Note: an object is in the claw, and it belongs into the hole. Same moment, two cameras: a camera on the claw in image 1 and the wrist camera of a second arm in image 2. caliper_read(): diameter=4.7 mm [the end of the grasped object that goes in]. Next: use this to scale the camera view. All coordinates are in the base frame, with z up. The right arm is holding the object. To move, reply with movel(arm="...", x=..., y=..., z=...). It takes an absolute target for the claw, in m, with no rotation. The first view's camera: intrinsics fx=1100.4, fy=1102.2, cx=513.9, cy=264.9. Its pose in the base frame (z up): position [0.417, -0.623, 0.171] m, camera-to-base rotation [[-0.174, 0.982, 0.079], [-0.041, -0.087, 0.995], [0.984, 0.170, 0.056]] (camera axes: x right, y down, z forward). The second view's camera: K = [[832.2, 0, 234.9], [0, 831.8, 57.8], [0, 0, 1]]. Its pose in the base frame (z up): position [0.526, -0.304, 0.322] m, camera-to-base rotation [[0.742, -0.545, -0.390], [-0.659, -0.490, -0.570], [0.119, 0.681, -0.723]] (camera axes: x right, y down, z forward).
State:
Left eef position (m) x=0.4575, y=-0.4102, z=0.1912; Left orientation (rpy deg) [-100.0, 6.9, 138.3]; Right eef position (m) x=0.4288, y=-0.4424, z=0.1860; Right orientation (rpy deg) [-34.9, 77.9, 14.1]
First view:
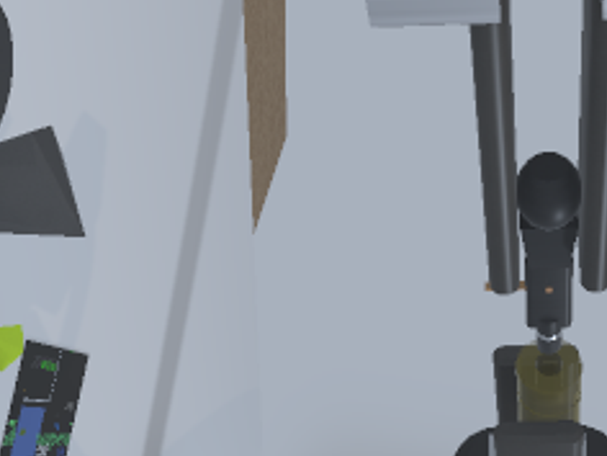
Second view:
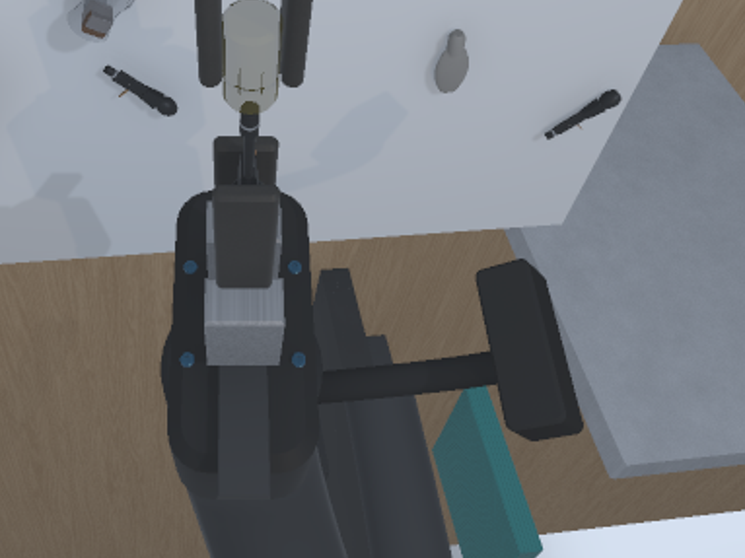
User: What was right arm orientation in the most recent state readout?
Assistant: [-34.9, 77.9, 14.1]
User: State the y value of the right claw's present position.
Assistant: -0.4424 m
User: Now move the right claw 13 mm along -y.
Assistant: movel(arm="right", x=0.4288, y=-0.4554, z=0.1860)
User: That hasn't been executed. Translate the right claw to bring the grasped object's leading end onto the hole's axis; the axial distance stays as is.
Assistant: movel(arm="right", x=0.4288, y=-0.4424, z=0.1860)
